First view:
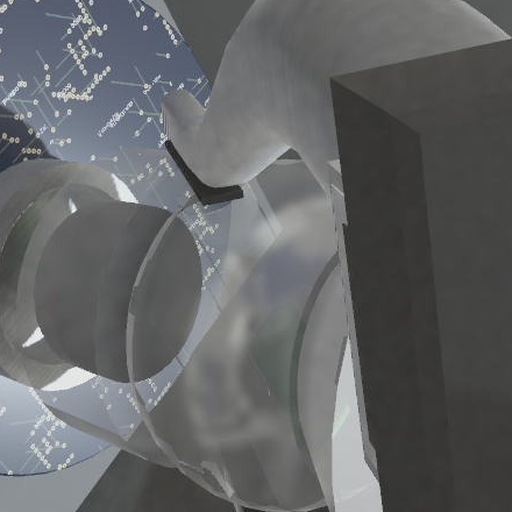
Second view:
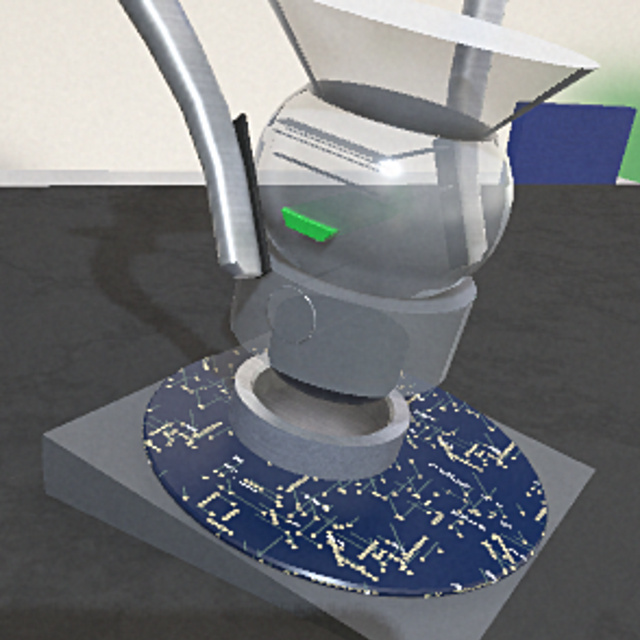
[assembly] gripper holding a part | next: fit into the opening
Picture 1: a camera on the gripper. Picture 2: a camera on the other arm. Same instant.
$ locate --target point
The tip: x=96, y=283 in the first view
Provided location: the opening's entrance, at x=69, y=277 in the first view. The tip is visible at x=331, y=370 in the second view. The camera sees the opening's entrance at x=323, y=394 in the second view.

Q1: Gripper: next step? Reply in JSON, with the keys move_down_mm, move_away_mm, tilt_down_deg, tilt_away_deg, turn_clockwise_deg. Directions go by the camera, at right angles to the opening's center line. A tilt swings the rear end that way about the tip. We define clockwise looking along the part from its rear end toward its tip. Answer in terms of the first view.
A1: {"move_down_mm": 0.2, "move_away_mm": -0.3, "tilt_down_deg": 0, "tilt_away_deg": 0, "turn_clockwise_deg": 0}
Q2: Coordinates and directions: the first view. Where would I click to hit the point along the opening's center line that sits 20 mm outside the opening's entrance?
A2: x=154, y=299
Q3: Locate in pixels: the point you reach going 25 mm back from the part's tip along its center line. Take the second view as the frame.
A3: x=361, y=258
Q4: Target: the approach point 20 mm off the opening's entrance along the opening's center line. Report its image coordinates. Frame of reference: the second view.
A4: x=346, y=310
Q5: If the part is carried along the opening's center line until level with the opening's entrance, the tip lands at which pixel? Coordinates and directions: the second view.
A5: x=324, y=395
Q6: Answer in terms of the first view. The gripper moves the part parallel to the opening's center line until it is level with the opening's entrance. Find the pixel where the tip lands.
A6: x=71, y=276
